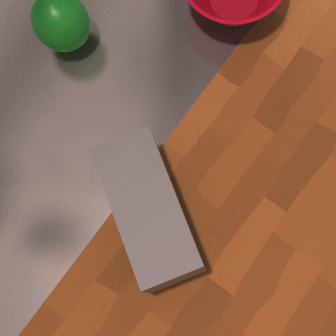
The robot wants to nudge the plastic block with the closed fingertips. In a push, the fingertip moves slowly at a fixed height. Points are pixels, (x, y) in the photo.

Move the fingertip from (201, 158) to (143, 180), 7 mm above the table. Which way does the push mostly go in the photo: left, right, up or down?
left

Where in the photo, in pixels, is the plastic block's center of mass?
(149, 211)

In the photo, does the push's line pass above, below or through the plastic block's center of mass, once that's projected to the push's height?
Above it

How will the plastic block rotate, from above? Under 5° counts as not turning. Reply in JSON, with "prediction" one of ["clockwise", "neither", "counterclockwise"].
{"prediction": "counterclockwise"}
